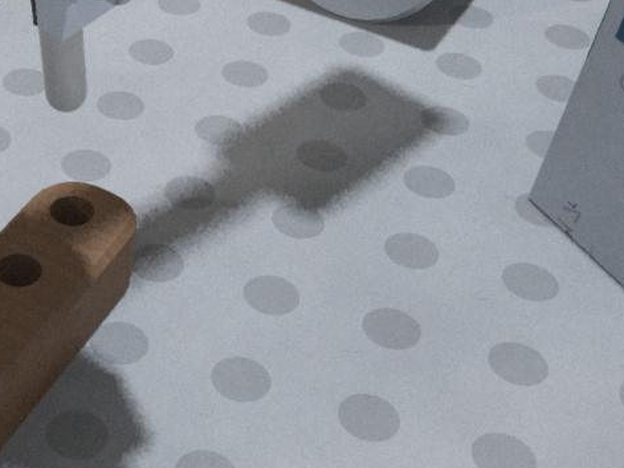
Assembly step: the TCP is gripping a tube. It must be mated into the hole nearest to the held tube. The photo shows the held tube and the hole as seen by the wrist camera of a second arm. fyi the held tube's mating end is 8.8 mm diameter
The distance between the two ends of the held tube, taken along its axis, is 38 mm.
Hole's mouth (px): (71,210)
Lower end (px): (67,107)
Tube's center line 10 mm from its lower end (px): (64,68)
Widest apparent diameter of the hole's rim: 45 px
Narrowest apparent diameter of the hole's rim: 30 px
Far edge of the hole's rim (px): (72,196)
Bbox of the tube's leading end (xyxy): [58, 101, 77, 113]
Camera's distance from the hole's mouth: 27.8 cm
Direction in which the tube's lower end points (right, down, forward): [0.09, 0.65, 0.75]
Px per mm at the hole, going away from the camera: 2.9
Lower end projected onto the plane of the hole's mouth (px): (62,218)
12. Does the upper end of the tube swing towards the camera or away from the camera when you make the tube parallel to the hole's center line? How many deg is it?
3° away
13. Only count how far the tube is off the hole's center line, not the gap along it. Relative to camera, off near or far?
Near
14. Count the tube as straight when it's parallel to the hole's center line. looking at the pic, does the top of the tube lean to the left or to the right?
left
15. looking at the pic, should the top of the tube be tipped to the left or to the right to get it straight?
right
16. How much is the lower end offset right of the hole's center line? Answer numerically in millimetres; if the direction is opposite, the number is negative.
-2.1
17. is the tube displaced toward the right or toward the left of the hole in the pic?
toward the left
